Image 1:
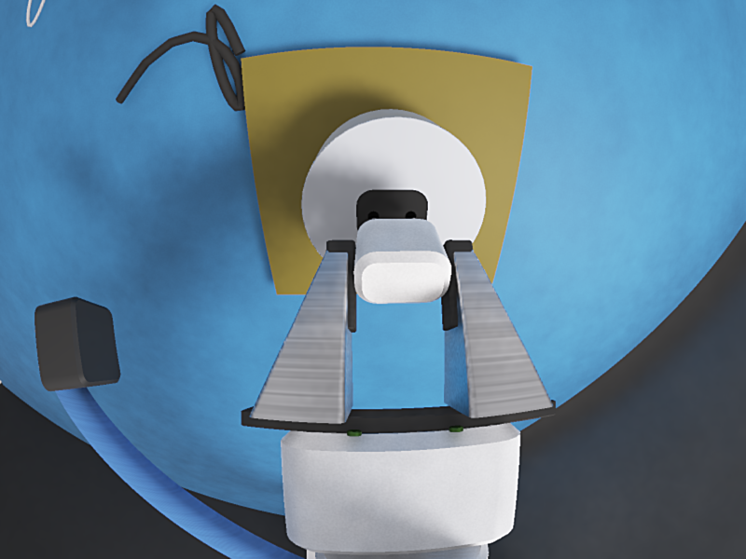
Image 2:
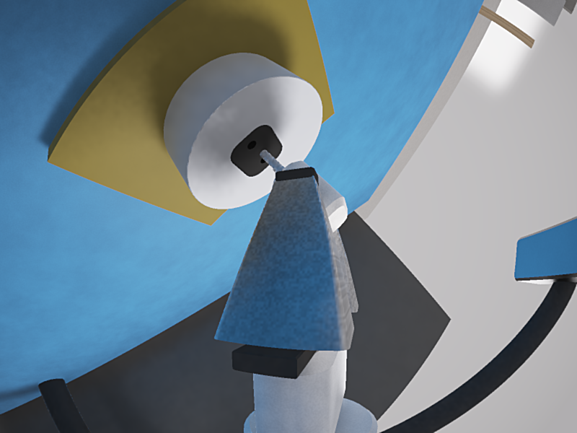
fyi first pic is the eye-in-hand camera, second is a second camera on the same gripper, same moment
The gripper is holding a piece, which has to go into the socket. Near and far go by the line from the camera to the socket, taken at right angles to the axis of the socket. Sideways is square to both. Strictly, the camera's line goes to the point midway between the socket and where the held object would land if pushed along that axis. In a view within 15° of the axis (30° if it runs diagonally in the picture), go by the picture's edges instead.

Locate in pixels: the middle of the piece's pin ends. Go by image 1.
[394, 221]
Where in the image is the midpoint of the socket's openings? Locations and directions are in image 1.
[392, 216]
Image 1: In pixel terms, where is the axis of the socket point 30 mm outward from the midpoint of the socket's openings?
[398, 246]
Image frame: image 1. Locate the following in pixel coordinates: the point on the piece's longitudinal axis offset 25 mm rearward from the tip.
[397, 246]
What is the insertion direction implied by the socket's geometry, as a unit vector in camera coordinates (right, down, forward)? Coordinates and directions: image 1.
[-0.04, -0.59, 0.80]
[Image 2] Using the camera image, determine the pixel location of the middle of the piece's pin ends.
[269, 160]
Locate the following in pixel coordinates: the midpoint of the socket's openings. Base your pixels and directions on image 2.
[258, 152]
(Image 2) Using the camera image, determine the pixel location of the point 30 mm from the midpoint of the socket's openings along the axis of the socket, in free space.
[290, 186]
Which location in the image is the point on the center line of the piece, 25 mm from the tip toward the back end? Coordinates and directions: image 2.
[298, 188]
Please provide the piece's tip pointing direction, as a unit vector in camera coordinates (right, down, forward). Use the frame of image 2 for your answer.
[-0.63, -0.68, 0.38]
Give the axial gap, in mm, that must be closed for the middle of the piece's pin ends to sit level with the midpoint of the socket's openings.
9.1 mm
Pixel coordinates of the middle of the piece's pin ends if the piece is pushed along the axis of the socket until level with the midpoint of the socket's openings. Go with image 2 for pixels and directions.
[260, 151]
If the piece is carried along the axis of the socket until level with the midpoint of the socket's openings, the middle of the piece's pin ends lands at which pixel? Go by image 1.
[392, 213]
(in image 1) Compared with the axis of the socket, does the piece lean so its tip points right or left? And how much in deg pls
1° right
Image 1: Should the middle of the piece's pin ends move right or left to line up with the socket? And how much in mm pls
0.3 mm left
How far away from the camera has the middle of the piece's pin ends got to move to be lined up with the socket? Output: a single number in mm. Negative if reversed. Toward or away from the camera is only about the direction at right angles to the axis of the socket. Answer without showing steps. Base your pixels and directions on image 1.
1.3
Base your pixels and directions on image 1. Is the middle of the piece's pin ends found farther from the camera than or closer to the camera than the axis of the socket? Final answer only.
closer
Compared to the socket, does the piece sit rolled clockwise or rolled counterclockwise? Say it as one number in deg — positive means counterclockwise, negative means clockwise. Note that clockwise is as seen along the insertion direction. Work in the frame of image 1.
1
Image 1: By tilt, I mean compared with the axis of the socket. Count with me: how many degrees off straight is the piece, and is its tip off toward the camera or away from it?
2 degrees, away from the camera.
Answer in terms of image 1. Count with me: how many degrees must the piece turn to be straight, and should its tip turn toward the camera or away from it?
2 degrees, toward the camera.
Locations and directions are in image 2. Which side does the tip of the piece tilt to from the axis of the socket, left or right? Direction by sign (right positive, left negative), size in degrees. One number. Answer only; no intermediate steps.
-2
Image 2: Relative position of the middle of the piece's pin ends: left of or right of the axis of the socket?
right
